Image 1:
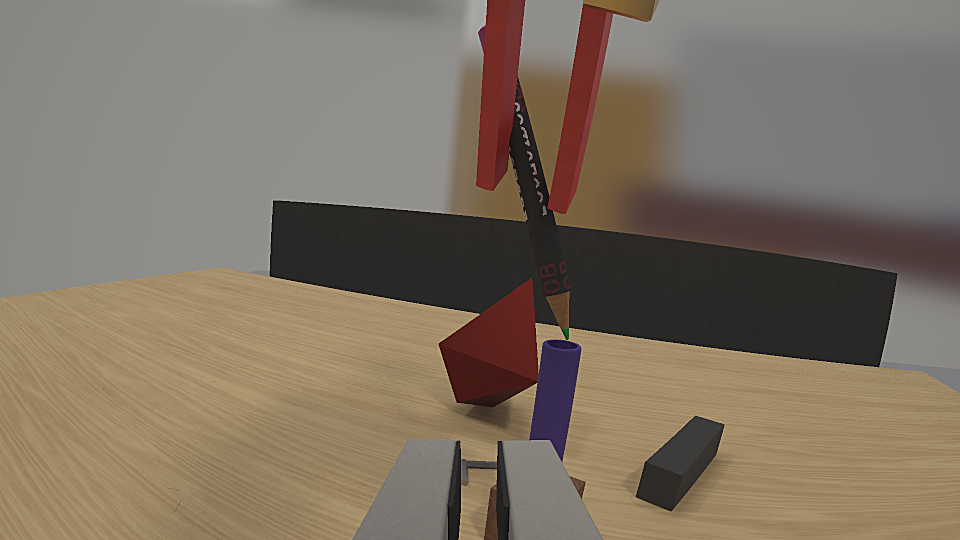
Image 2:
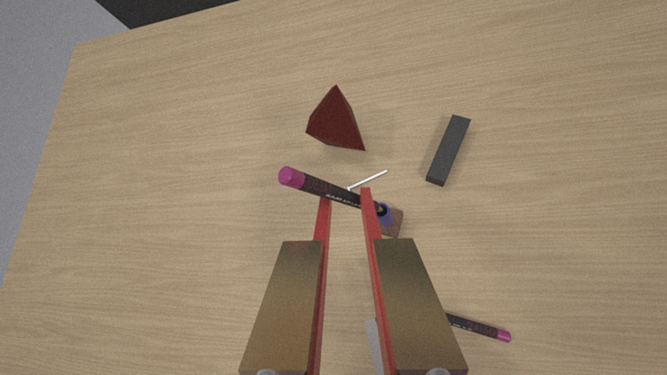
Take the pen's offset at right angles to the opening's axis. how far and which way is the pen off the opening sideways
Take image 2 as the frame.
1.5 mm right
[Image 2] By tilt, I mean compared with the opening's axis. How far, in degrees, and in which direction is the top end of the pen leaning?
19° to the left
